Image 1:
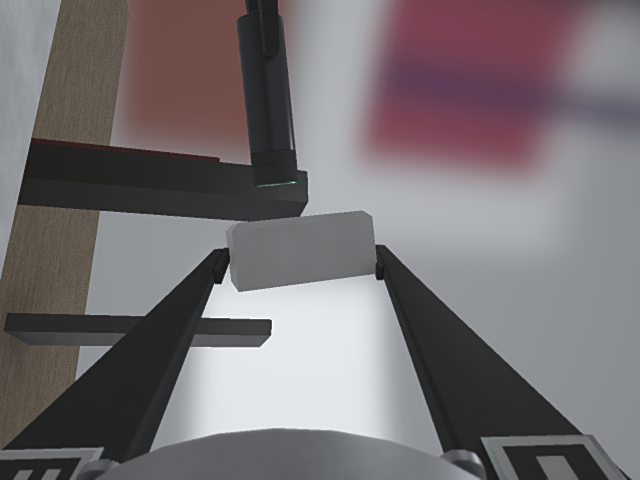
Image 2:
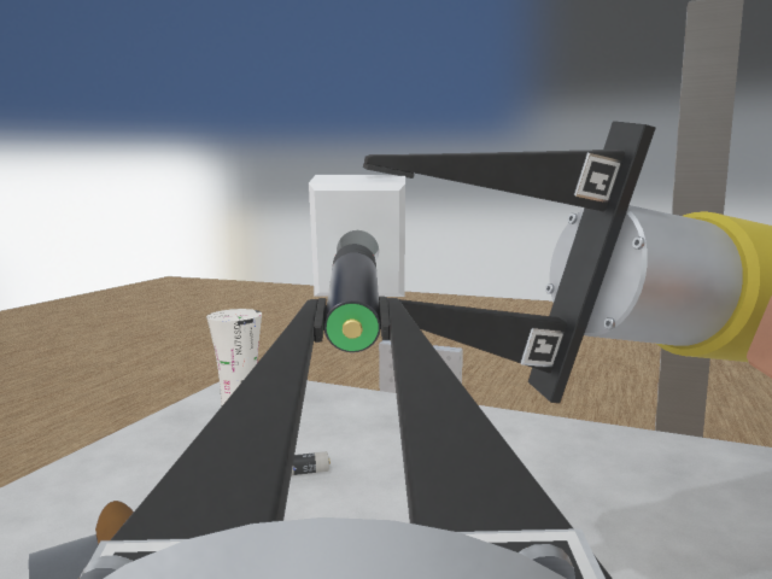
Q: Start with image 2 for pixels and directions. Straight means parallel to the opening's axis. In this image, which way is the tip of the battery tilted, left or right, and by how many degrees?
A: Left, 4 degrees

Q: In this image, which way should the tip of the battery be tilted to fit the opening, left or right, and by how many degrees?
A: Right, 4 degrees

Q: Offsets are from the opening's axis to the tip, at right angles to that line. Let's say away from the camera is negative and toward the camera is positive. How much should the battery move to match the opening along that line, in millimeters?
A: +1.4 mm
